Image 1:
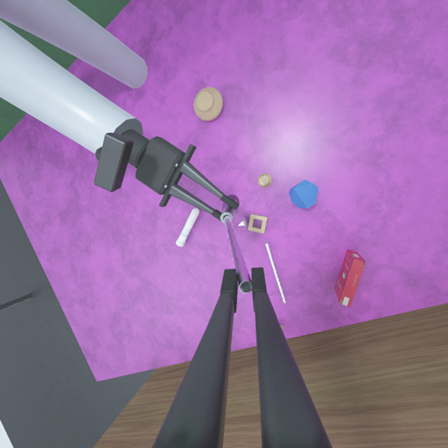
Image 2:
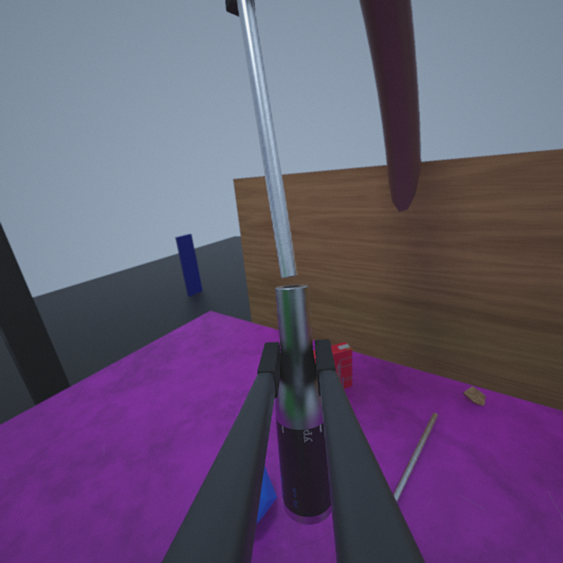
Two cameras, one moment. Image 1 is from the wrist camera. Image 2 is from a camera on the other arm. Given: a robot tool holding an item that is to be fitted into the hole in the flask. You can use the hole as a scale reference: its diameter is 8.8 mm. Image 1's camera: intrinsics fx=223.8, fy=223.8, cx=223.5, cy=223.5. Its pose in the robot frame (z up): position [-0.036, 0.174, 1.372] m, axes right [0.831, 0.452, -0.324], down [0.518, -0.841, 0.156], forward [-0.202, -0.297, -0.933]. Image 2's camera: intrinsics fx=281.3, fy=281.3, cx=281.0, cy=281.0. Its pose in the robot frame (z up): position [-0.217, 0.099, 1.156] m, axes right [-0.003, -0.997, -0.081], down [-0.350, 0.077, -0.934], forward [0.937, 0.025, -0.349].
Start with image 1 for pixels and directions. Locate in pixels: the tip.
x=227, y=219
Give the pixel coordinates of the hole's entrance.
x=226, y=218
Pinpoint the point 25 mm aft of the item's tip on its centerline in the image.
x=228, y=224
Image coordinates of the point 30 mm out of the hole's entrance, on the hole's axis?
x=224, y=225
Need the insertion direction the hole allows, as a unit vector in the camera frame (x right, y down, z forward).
[0.10, -0.28, 0.95]
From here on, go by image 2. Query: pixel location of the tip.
x=289, y=276
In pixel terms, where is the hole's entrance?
x=291, y=286
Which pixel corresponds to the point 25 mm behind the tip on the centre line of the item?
x=281, y=224
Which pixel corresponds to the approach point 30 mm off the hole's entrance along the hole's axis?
x=287, y=221
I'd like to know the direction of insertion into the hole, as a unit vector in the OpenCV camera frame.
[0.08, 0.99, 0.09]
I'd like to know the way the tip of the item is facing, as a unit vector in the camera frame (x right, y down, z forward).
[0.16, 0.99, -0.04]
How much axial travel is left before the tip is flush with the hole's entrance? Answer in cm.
0.5 cm
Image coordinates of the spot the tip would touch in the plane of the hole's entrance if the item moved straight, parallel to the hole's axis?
x=290, y=286
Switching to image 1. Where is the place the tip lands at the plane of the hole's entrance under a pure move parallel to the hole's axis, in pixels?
x=227, y=218
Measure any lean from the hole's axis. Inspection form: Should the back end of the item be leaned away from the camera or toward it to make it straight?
The back end should be leaned 3.4° away from the camera.
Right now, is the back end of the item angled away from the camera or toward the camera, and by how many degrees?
Toward the camera, 3.4 degrees
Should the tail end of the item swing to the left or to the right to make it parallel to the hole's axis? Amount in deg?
8.1 degrees left
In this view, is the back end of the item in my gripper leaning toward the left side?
No
